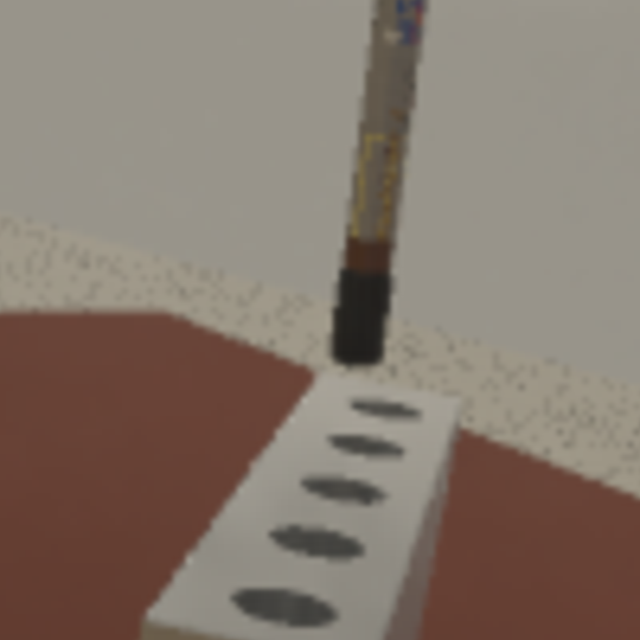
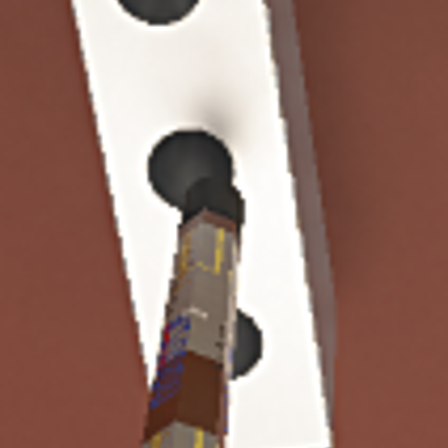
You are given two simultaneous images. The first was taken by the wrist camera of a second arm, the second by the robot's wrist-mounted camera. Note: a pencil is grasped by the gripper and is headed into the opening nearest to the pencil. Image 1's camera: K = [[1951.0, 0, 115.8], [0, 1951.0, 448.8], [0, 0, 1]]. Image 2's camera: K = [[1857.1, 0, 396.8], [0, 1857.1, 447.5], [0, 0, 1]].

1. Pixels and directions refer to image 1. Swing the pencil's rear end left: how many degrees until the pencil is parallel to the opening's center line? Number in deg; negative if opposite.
-2.4

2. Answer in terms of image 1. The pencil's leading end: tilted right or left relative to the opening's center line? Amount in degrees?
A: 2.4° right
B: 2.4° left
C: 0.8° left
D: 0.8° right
A

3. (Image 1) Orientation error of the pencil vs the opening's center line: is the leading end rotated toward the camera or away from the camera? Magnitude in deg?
away, 3.3°

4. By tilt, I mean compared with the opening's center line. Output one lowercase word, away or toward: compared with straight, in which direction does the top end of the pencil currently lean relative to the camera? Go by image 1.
toward

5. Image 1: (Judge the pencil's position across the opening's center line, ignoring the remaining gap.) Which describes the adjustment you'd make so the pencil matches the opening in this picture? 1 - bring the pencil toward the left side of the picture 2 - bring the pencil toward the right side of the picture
2

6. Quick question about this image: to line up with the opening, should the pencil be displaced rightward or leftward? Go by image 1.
It should be displaced rightward.

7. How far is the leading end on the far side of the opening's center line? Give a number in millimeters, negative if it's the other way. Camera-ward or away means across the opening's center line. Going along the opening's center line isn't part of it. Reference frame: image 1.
0.8

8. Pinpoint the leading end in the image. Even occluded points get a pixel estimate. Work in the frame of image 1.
[354, 362]

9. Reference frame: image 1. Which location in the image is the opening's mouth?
[366, 446]

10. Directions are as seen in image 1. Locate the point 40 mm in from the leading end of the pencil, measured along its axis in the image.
[389, 95]

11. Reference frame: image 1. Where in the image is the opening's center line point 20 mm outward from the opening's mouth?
[389, 317]

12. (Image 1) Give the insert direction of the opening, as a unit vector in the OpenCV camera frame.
[-0.14, 0.95, 0.27]

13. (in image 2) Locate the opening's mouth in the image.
[191, 170]

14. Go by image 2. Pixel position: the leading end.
[214, 204]

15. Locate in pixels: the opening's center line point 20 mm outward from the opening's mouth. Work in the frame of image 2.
[179, 226]

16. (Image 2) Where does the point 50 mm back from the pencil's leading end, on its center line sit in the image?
[196, 349]

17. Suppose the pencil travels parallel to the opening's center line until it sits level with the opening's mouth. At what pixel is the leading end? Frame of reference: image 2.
[219, 170]

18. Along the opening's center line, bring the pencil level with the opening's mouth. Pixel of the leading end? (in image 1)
[341, 440]
